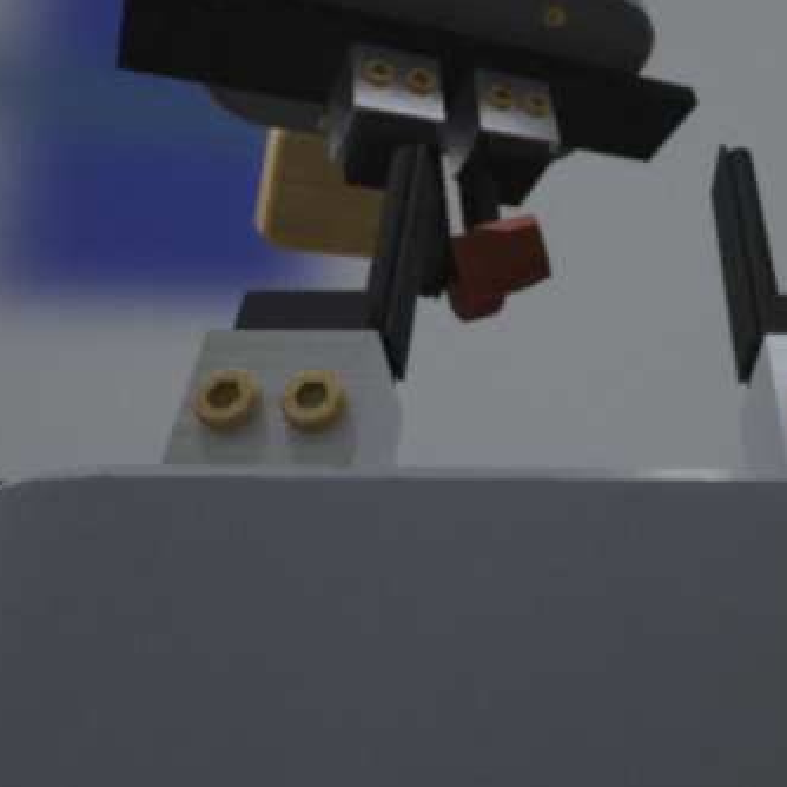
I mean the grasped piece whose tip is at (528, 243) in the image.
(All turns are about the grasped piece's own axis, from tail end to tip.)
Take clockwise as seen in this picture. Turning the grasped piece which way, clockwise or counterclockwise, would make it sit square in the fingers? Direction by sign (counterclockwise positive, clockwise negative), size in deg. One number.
-17

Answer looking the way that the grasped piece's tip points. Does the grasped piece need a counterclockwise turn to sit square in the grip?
yes

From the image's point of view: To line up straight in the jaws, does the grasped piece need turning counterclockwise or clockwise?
clockwise
